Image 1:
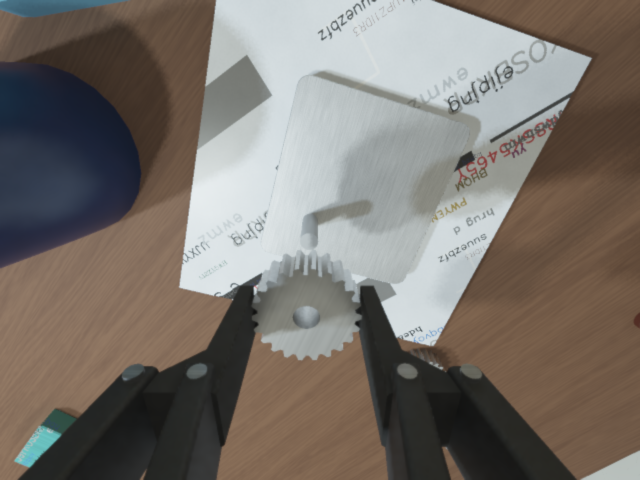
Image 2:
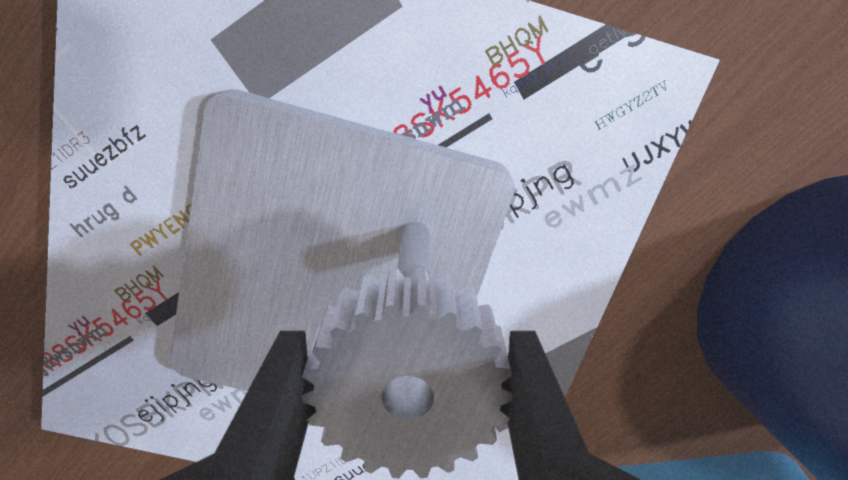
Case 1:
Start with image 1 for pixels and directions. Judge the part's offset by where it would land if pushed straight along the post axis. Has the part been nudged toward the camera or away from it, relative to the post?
Away from it
